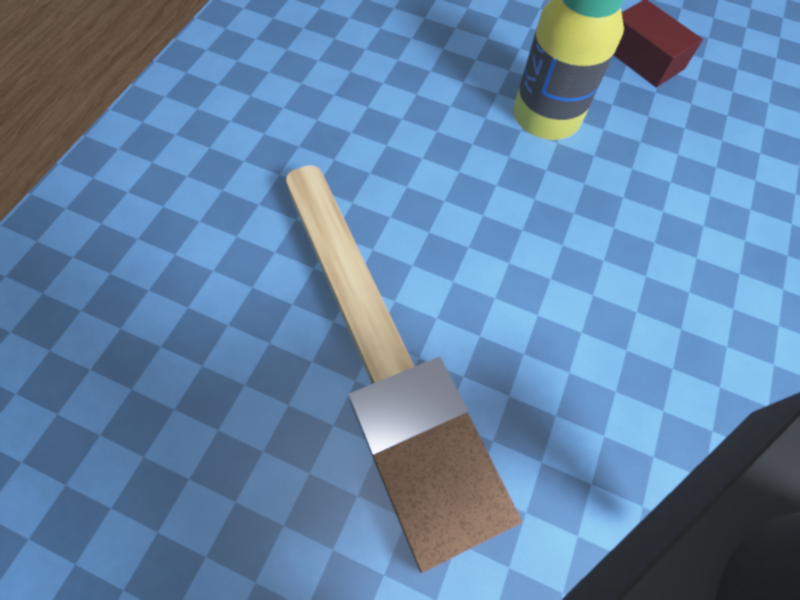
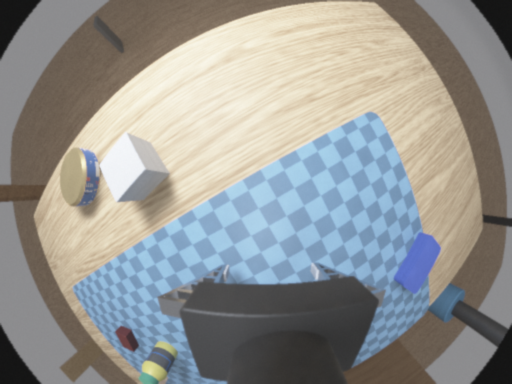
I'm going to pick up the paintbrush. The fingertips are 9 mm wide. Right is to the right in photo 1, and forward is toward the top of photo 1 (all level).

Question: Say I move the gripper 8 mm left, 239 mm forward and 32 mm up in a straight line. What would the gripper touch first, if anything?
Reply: The bottle
